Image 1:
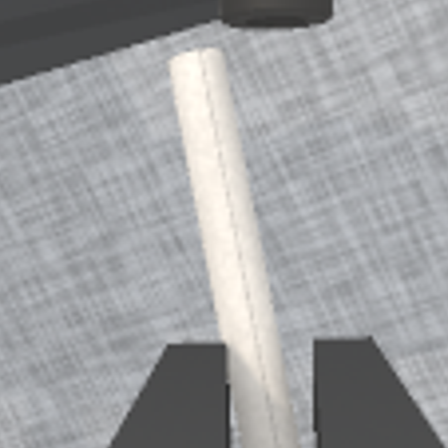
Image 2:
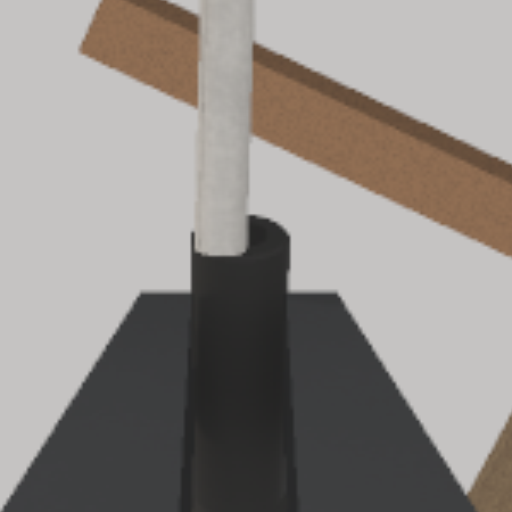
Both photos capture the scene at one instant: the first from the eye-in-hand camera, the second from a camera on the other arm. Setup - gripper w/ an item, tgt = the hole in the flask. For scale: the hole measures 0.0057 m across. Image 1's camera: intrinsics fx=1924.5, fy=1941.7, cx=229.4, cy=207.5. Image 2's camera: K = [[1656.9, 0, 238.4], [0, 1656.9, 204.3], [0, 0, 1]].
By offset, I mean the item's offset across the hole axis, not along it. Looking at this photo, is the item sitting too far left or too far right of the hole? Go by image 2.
It's sitting too far left.

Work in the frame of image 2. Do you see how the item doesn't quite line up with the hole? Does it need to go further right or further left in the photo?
It needs to go further right.

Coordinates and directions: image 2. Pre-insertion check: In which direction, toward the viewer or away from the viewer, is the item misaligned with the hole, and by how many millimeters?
Toward the viewer, 8 mm

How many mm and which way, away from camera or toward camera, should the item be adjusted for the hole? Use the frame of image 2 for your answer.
8 mm away from the camera.

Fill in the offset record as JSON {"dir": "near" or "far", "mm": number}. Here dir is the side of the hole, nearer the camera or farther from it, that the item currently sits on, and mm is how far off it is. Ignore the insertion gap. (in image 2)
{"dir": "near", "mm": 8}

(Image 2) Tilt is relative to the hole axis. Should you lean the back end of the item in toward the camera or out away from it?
toward

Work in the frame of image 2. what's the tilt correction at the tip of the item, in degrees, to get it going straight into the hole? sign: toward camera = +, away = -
-11°
